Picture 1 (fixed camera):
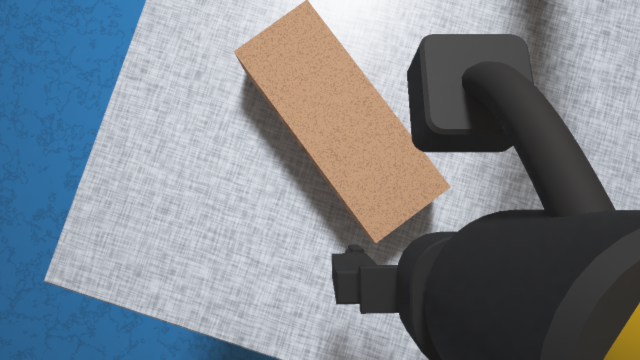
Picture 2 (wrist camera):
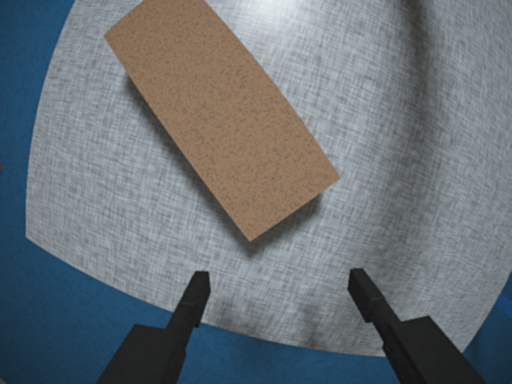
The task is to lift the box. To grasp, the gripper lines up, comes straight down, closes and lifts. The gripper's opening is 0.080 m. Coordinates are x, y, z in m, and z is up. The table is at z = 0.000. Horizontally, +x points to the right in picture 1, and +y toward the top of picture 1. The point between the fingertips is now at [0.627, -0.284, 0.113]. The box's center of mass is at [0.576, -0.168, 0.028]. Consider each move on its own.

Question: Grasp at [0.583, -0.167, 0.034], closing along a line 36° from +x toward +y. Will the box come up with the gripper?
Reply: No

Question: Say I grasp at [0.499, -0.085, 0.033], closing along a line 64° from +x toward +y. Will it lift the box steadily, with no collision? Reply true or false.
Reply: false

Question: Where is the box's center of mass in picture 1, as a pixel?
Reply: [339, 124]

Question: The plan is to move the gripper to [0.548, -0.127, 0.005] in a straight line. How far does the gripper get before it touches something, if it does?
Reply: About 0.110 m

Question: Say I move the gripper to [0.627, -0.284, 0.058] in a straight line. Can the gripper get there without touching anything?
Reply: Yes

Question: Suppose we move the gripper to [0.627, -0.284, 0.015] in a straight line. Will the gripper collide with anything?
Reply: No.
